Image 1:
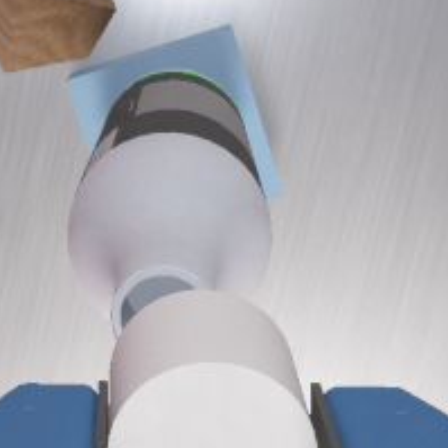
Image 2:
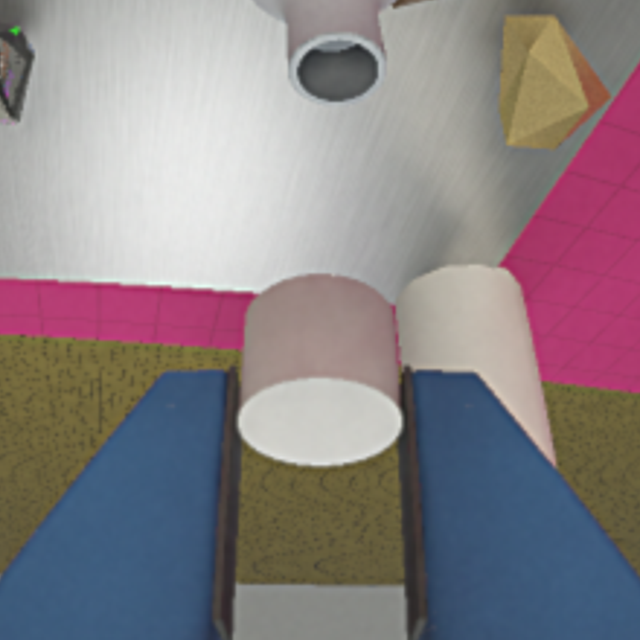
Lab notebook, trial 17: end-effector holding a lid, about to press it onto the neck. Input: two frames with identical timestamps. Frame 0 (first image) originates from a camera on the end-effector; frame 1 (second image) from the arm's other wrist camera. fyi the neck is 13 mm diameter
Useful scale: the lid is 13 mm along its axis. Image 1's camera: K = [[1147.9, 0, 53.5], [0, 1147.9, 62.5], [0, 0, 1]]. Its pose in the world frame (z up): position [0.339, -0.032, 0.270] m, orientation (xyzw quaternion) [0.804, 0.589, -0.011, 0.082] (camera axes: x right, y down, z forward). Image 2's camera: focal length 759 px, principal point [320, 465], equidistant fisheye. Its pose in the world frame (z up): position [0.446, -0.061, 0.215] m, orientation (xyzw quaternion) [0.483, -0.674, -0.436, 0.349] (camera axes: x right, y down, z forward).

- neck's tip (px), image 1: [164, 318]
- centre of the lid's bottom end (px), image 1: [201, 372]
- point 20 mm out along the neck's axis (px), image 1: [160, 383]
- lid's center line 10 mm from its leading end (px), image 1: [208, 433]
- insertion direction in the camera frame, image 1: [0.11, -0.12, 0.99]
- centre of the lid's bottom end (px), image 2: [319, 322]
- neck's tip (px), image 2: [337, 71]
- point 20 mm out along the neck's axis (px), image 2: [349, 178]
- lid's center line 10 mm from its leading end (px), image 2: [319, 397]
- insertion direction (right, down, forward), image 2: [-0.05, -0.93, 0.38]
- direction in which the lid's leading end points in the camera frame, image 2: [0.00, -0.88, 0.48]
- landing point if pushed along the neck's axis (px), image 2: [307, 112]
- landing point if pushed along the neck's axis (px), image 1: [197, 260]
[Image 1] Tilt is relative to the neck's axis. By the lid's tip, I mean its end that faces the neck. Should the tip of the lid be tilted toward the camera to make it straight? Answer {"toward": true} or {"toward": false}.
{"toward": false}
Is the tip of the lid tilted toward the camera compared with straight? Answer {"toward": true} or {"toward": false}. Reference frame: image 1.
{"toward": true}
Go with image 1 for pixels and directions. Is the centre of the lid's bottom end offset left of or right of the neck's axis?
right
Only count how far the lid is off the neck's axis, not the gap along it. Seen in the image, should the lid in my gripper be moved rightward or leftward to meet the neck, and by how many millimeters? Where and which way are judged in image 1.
Leftward, 3.9 mm
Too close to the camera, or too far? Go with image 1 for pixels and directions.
Too close.
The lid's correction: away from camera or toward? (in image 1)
Away from the camera.
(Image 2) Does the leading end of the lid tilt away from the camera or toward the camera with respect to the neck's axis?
away
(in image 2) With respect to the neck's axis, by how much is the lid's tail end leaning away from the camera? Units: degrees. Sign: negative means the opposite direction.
-7
